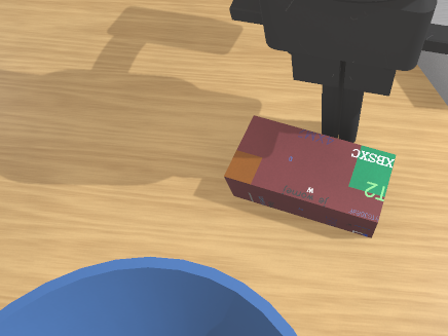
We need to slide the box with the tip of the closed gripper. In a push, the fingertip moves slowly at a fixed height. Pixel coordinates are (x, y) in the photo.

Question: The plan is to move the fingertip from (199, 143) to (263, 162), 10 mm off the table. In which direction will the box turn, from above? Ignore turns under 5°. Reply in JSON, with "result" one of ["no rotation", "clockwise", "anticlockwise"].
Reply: {"result": "no rotation"}

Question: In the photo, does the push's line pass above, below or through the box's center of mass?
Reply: Through it

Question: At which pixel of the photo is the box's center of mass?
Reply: (312, 176)

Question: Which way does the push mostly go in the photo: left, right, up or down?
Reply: right
